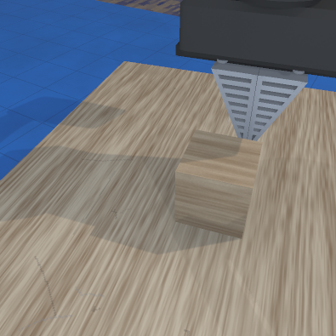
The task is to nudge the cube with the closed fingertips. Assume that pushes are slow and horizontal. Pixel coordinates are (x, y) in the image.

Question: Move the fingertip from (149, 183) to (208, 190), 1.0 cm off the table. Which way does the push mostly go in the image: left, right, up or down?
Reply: right

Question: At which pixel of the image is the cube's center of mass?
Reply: (217, 182)

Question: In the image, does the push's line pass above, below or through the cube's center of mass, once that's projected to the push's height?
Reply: Through it

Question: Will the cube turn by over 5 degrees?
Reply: No
